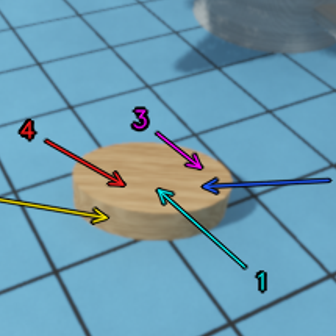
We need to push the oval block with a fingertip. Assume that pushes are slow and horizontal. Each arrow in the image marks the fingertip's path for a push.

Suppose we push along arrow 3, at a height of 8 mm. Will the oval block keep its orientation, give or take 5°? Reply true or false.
false
